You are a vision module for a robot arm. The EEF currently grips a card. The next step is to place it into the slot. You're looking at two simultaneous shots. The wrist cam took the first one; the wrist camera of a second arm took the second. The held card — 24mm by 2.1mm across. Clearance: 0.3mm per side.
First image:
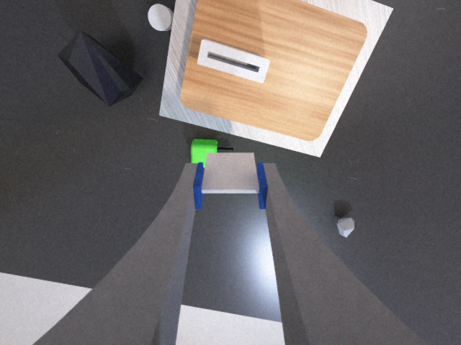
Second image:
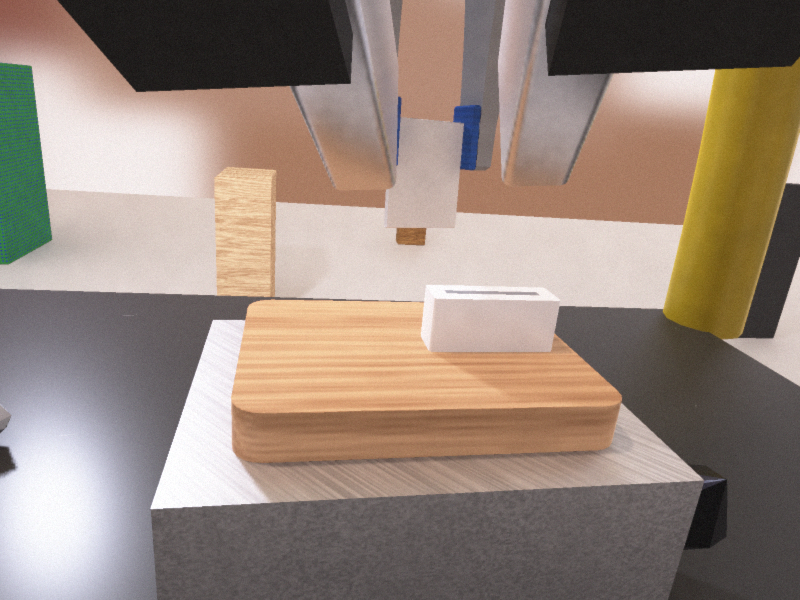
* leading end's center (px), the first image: (230, 154)
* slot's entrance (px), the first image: (233, 62)
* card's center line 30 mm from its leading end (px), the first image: (230, 188)
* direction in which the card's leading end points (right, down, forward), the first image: [0.00, -0.55, 0.83]
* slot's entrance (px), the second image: (492, 292)
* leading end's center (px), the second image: (420, 227)
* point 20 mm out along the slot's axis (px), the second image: (504, 213)
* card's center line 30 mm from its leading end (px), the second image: (427, 126)
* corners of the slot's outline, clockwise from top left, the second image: (444, 290), (536, 292), (540, 295), (446, 293)
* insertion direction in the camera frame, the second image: [-0.08, 0.94, 0.33]
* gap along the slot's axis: 6.8 mm
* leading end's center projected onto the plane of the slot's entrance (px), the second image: (418, 248)
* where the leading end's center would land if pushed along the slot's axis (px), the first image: (230, 149)
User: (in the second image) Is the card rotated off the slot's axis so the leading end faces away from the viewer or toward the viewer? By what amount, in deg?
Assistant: toward, 4°
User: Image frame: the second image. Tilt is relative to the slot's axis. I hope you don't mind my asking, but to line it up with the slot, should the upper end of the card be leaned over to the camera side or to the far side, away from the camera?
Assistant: Camera side
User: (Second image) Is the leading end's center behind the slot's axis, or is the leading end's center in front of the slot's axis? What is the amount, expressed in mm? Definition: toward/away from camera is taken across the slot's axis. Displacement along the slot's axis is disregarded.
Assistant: behind, 37.3 mm
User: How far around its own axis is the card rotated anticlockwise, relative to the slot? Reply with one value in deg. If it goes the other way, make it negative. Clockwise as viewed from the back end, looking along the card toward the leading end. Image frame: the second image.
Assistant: 16
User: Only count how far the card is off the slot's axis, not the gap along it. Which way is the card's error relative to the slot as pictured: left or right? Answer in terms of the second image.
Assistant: Left
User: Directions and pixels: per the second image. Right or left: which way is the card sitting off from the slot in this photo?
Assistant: left
